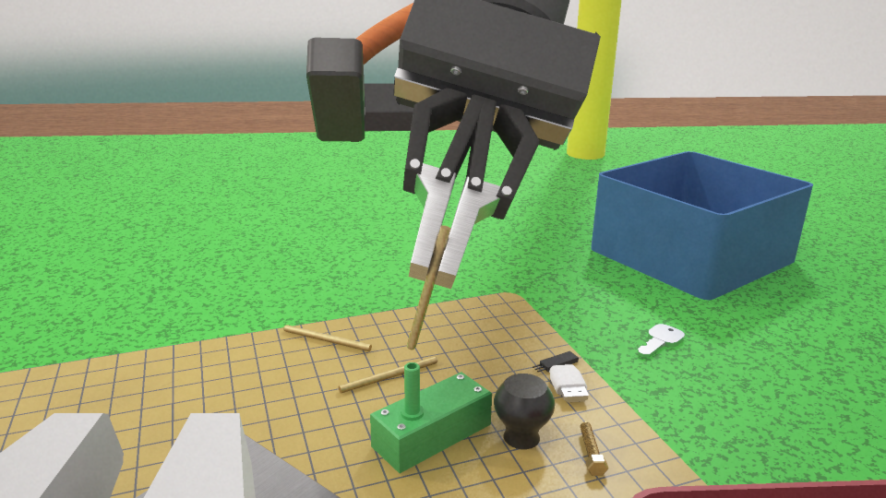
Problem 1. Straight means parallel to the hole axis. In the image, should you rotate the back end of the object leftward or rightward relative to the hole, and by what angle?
Leftward, 14°
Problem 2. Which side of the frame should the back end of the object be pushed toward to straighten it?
Left
